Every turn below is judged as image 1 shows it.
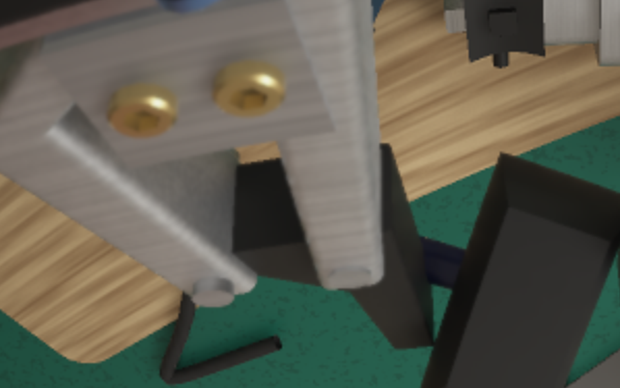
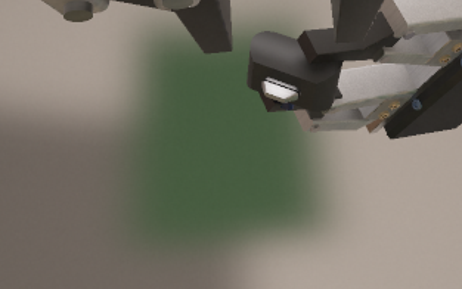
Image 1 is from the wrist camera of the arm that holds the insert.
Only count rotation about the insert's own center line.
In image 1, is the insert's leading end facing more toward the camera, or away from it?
away

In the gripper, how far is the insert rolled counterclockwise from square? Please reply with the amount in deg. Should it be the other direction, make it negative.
-23.6
